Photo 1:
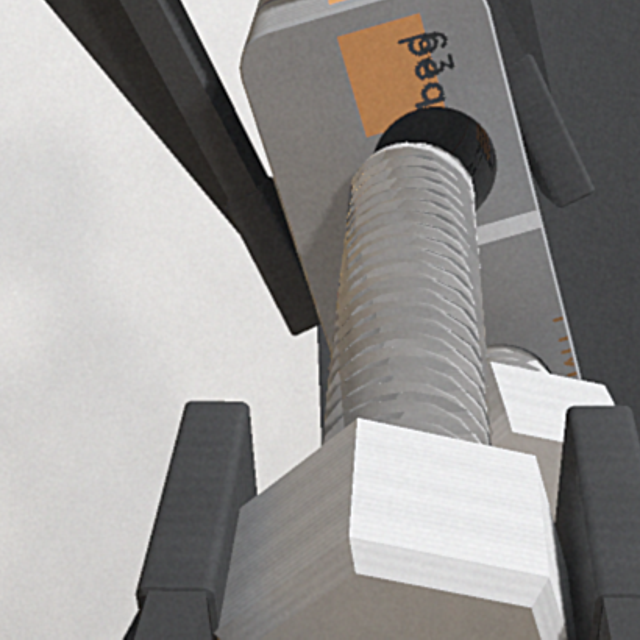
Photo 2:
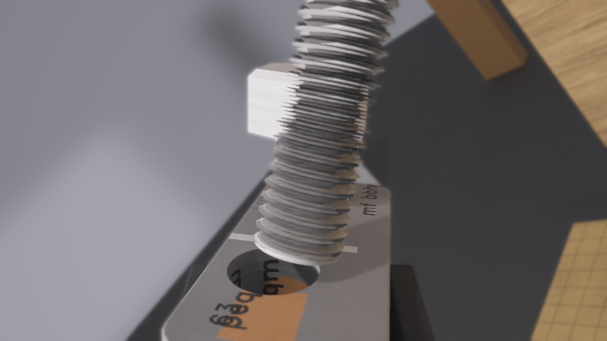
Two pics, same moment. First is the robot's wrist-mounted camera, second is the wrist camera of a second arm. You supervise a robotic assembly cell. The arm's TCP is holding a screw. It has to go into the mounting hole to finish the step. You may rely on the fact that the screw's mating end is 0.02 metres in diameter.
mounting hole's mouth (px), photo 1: (434, 167)
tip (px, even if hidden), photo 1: (411, 195)
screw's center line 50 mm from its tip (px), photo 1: (408, 406)
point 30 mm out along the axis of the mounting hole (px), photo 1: (455, 230)
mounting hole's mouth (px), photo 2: (273, 269)
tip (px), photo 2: (297, 249)
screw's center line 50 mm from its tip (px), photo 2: (347, 14)
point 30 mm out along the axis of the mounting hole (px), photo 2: (275, 135)
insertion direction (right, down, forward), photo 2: [-0.03, 0.95, 0.32]
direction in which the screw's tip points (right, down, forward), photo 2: [-0.20, 0.97, 0.16]
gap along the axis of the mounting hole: 4 mm
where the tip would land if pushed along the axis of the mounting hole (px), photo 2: (296, 267)
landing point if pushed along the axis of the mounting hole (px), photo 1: (409, 187)
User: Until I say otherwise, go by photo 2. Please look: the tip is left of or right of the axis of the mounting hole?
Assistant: right
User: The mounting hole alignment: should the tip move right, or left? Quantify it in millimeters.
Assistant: left, 5 mm
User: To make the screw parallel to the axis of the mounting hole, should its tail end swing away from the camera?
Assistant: no
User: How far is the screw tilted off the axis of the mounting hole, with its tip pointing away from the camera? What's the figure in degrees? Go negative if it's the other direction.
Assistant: -9
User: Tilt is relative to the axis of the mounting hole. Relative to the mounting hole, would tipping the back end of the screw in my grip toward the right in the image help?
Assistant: No
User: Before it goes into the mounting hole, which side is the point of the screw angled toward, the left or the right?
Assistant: It's angled toward the left.
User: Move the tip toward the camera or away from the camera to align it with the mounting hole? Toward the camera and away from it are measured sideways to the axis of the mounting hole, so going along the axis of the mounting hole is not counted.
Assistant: toward
